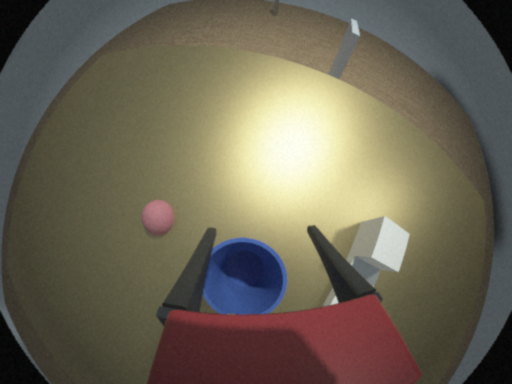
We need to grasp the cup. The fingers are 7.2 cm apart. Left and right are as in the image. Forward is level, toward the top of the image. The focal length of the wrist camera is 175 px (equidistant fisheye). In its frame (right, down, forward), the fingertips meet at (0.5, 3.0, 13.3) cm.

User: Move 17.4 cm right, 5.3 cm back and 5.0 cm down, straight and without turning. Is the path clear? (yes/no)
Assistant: no

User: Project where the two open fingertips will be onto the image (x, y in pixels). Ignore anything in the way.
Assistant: (369, 269) and (404, 259)

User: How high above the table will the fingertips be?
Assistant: 2.8 cm

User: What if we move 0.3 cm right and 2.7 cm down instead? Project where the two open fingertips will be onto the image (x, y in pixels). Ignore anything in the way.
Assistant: (225, 232) and (301, 230)

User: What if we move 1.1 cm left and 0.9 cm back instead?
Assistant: (202, 241) and (294, 240)
